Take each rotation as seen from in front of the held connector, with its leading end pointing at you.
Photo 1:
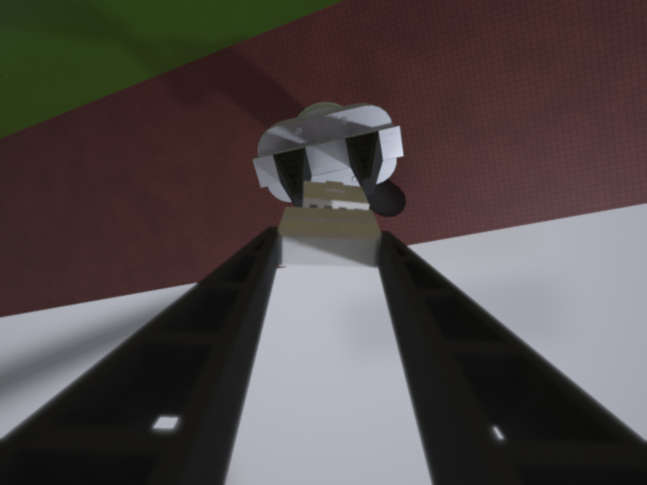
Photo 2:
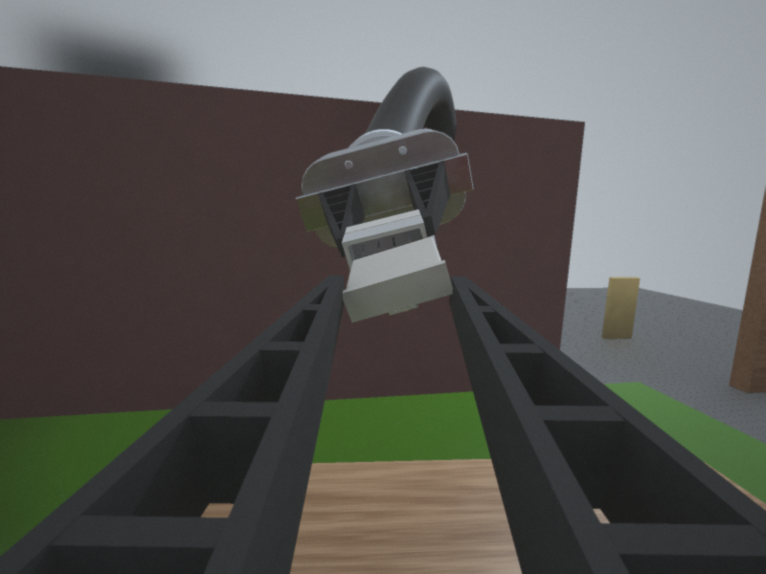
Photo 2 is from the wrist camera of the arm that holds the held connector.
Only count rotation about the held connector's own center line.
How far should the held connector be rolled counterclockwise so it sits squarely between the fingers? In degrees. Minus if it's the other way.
18

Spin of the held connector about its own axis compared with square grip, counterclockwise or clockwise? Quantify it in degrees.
Clockwise, 18°
